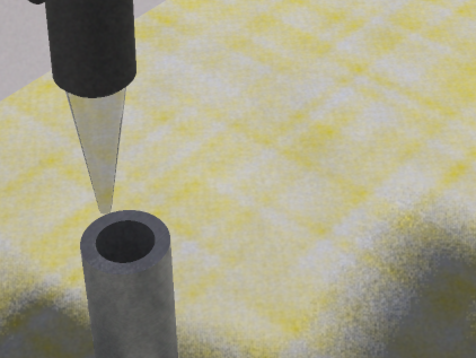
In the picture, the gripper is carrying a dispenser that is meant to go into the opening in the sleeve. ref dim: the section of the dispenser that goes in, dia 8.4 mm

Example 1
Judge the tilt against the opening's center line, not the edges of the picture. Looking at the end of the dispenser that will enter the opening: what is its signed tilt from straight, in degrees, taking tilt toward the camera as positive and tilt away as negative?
2°
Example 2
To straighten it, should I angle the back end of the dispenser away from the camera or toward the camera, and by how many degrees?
Toward the camera, 2 degrees
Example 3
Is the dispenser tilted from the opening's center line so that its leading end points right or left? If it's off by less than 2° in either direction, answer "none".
none
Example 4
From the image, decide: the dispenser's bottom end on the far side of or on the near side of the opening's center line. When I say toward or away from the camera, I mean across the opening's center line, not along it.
near side
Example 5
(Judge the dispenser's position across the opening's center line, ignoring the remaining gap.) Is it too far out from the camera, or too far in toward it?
Too far in toward the camera, 3 mm.
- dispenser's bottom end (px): (105, 210)
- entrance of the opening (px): (125, 241)
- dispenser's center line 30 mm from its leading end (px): (91, 30)
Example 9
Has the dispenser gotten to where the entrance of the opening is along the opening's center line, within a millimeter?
no
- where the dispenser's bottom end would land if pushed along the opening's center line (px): (110, 257)
